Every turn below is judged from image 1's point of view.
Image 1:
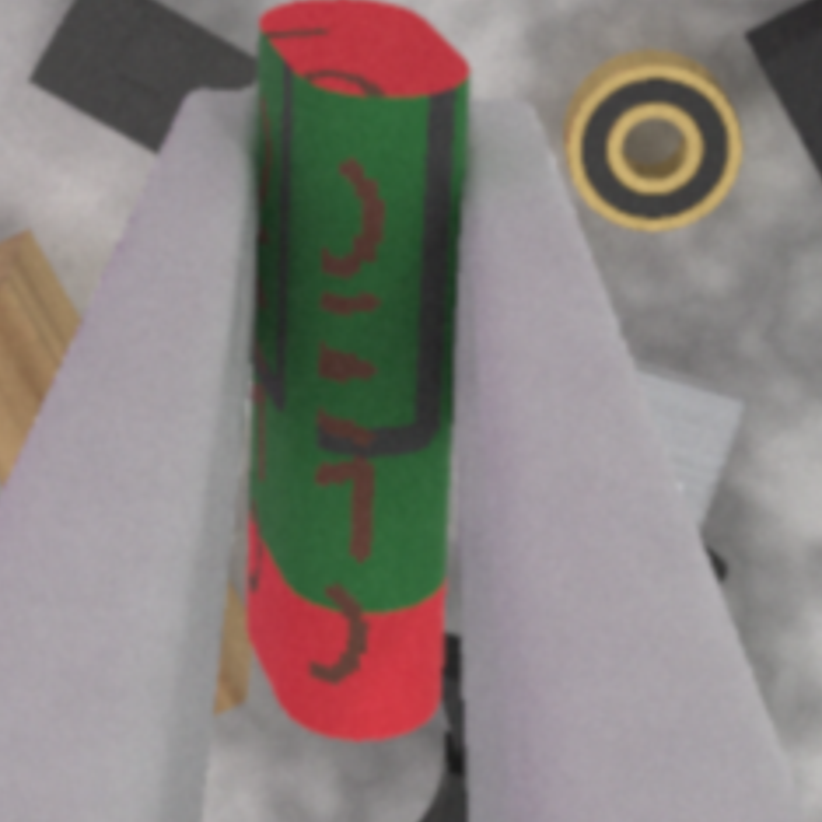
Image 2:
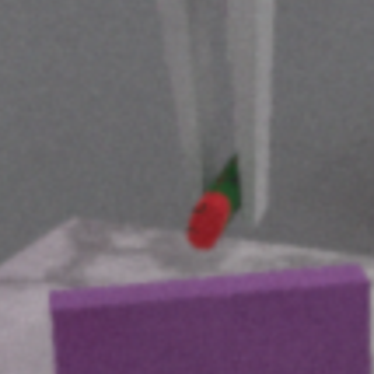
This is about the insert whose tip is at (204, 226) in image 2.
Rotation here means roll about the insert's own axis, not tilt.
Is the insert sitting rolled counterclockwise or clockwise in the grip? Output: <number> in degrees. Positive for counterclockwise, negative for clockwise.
+18.0
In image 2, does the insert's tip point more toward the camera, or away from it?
toward
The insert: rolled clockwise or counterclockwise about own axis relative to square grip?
counterclockwise
